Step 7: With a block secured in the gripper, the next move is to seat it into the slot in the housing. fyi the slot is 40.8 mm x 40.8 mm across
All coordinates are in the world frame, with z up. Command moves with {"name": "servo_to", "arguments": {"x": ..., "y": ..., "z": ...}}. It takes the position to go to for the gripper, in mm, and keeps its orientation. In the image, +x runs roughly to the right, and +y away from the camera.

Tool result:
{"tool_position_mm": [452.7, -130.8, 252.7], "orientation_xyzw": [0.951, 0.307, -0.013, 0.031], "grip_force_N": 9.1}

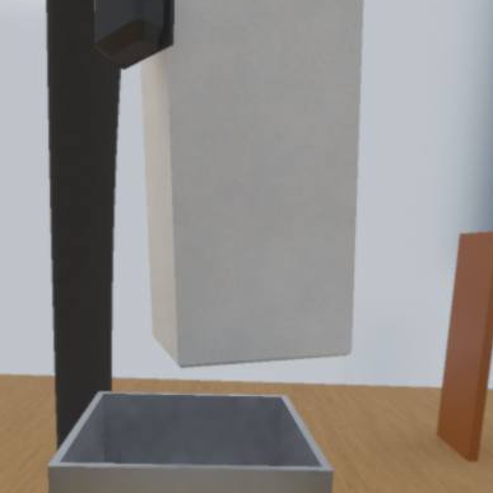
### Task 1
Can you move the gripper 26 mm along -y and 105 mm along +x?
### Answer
{"name": "servo_to", "arguments": {"x": 557.7, "y": -156.8, "z": 252.7}}
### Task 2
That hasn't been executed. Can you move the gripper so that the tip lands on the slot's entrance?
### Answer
{"name": "servo_to", "arguments": {"x": 440.9, "y": -145.6, "z": 240.3}}
